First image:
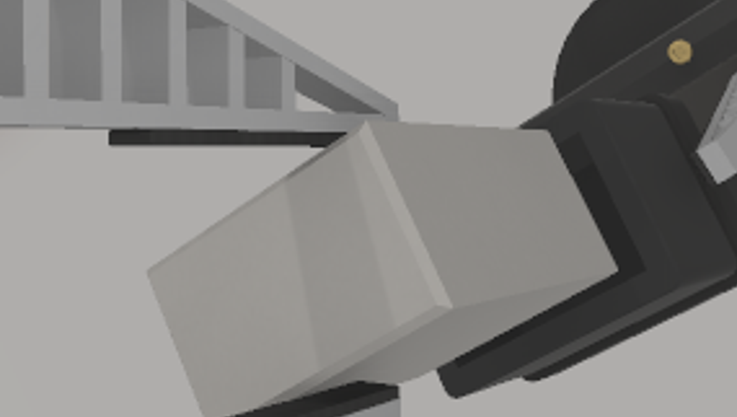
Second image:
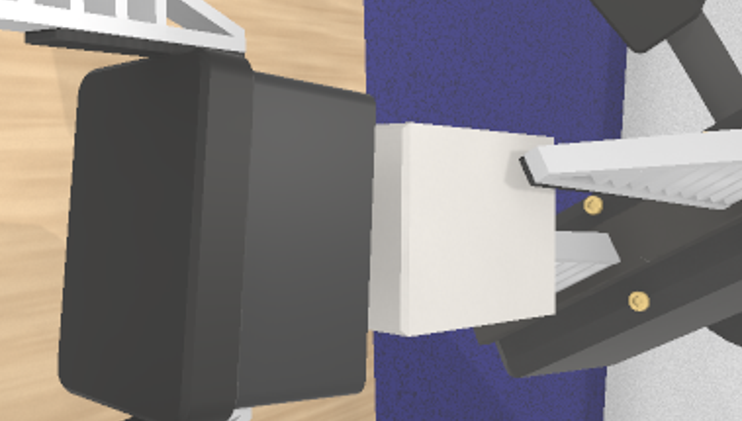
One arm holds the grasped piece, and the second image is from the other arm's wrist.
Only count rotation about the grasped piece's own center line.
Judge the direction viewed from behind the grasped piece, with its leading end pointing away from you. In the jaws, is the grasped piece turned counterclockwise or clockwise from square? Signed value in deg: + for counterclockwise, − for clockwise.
29
